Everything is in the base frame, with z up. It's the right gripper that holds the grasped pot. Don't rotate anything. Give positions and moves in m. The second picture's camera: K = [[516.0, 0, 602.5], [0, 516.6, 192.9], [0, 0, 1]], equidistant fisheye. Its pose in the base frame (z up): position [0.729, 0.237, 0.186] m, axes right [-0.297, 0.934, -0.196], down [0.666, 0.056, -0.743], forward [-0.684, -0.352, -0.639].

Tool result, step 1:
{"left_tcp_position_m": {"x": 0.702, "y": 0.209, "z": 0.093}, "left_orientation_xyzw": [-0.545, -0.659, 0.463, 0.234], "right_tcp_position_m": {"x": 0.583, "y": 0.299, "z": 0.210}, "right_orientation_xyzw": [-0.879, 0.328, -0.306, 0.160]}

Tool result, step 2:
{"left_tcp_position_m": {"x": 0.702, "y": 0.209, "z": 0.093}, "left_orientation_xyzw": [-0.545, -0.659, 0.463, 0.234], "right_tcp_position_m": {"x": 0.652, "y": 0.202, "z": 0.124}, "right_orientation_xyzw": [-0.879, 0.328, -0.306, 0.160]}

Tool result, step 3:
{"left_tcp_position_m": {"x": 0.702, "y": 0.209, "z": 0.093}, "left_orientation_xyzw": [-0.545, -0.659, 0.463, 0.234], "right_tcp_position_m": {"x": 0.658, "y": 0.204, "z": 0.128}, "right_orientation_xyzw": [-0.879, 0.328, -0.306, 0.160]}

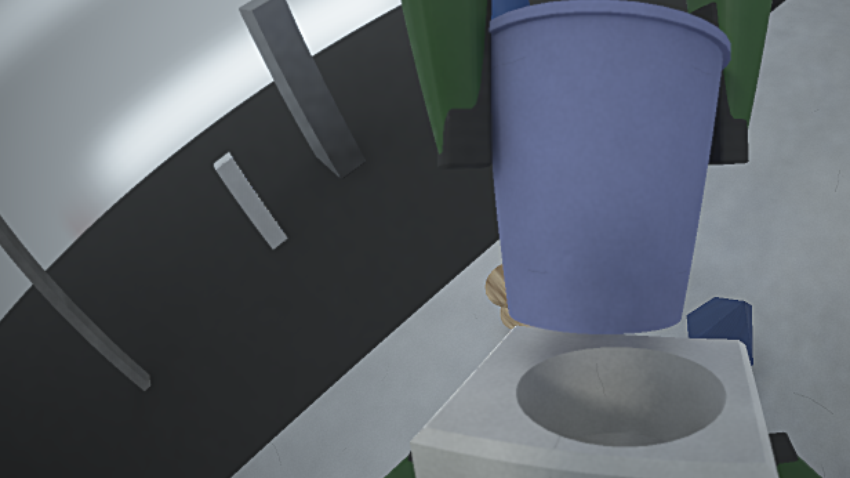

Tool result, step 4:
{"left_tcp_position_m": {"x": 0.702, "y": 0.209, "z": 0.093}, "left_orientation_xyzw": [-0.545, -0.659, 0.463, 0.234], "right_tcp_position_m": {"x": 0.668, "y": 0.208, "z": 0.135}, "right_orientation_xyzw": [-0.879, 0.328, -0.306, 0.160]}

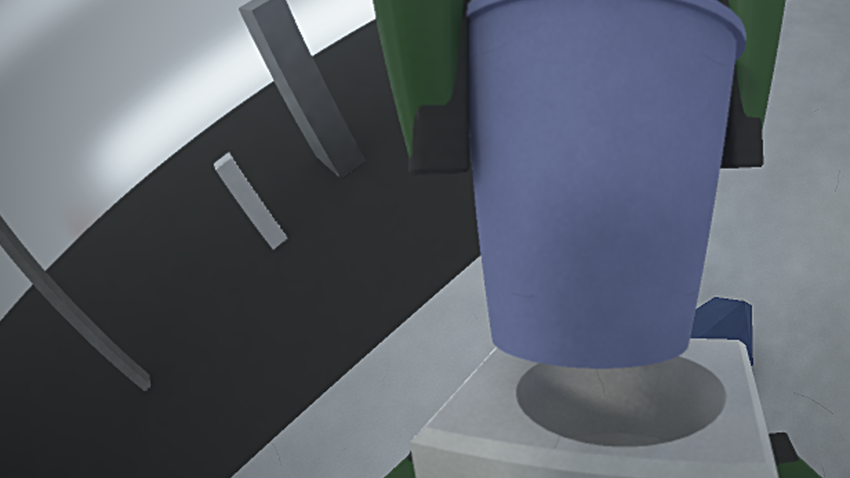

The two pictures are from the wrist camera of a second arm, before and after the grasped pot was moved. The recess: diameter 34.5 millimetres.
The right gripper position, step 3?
{"x": 0.658, "y": 0.204, "z": 0.128}
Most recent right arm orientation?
[-0.879, 0.328, -0.306, 0.160]
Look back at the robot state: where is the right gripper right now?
{"x": 0.668, "y": 0.208, "z": 0.135}
